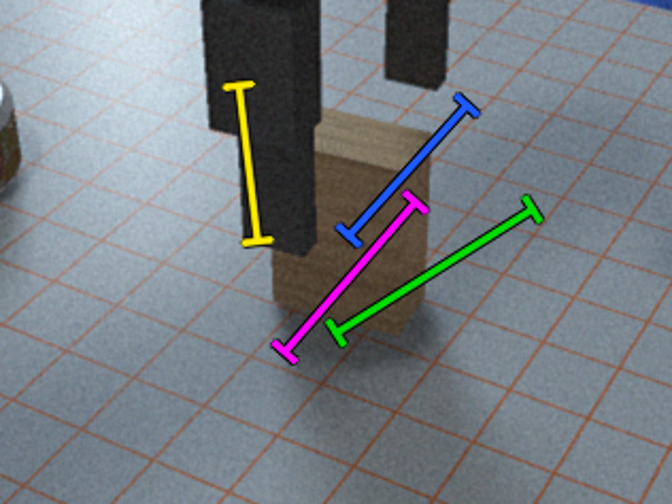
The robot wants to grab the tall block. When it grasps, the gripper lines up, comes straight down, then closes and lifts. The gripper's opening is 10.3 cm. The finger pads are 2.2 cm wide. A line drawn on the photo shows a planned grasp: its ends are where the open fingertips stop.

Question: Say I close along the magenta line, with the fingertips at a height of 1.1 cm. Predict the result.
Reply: It's held firmly, and lifts cleanly.
